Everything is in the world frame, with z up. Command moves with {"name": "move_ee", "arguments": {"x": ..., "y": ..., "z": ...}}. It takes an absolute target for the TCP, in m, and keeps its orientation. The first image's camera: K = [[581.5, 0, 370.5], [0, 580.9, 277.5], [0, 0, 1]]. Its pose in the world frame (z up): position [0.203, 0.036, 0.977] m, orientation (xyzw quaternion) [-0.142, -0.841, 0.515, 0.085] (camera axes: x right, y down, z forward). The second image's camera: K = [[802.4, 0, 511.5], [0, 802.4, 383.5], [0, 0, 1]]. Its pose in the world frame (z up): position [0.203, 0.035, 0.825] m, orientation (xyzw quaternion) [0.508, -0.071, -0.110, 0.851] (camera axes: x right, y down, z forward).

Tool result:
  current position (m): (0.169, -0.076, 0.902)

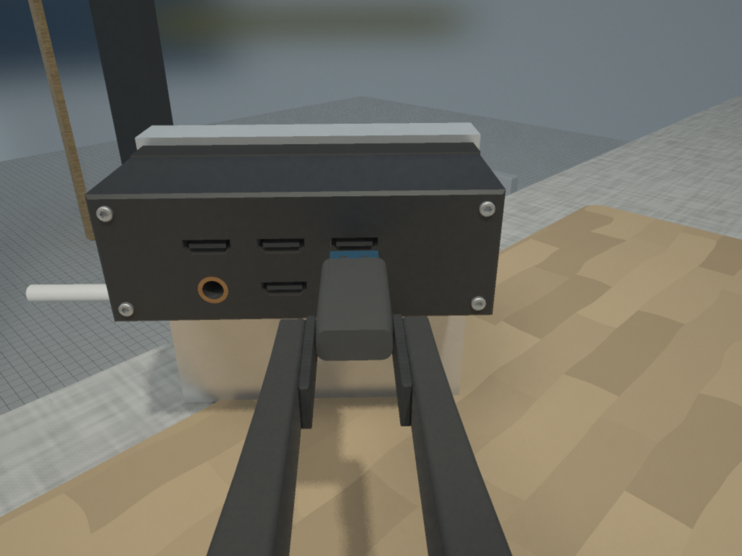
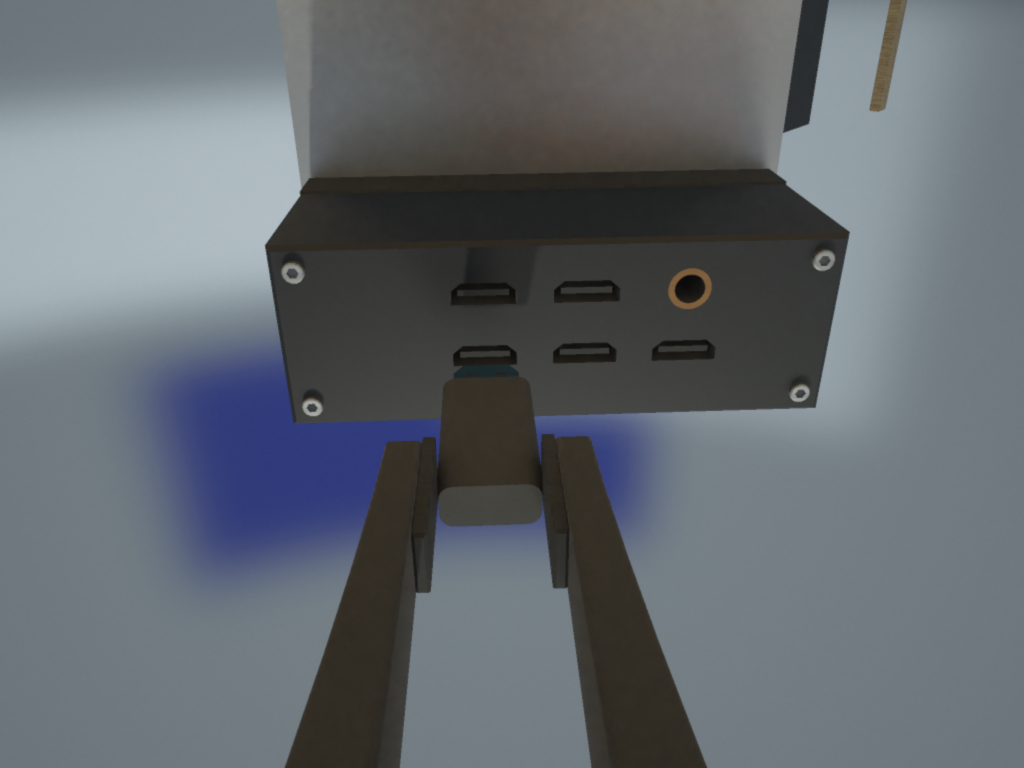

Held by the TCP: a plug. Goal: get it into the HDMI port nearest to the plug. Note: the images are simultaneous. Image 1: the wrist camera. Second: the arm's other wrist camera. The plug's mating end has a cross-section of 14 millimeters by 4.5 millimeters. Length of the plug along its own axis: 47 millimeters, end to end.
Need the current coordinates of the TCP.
(0.169, -0.076, 0.902)
